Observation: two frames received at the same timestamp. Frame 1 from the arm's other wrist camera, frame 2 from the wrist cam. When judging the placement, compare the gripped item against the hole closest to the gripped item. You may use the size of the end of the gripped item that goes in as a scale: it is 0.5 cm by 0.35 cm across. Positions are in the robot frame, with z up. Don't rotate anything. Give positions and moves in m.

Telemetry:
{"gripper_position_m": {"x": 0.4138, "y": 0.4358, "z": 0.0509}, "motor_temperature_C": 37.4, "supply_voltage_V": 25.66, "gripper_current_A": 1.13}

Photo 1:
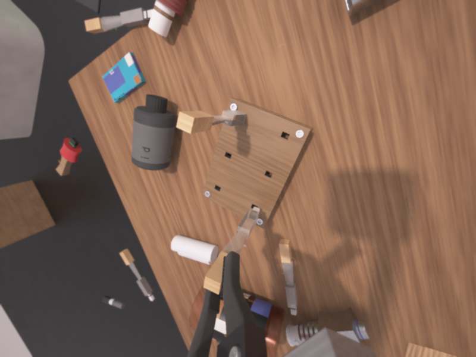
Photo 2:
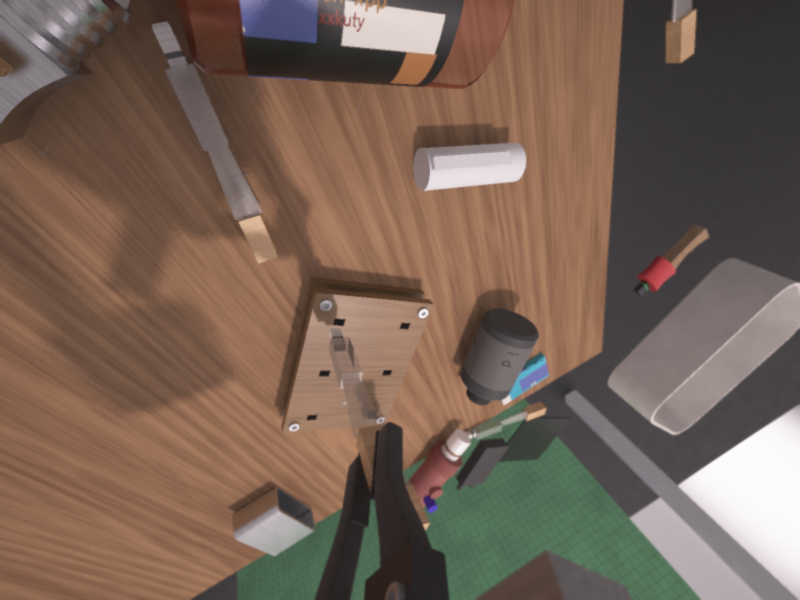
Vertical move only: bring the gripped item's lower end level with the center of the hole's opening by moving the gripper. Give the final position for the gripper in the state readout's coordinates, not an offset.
{"x": 0.4138, "y": 0.4358, "z": 0.0464}
